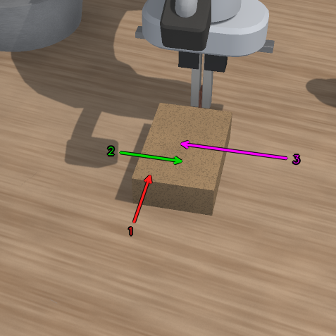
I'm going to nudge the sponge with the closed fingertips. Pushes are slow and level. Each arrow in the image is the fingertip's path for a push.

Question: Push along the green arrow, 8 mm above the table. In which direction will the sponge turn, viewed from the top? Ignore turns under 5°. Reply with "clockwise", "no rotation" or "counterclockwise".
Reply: no rotation

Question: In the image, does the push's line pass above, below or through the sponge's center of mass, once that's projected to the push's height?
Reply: Through it

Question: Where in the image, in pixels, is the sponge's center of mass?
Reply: (184, 156)

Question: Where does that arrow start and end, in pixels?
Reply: From (120, 152) to (180, 161)
